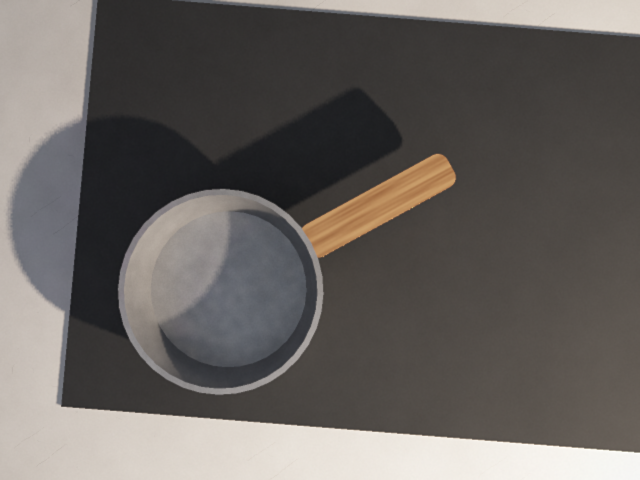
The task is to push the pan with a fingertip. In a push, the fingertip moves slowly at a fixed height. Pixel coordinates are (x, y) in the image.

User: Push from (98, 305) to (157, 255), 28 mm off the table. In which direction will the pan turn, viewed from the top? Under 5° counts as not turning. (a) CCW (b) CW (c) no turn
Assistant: b
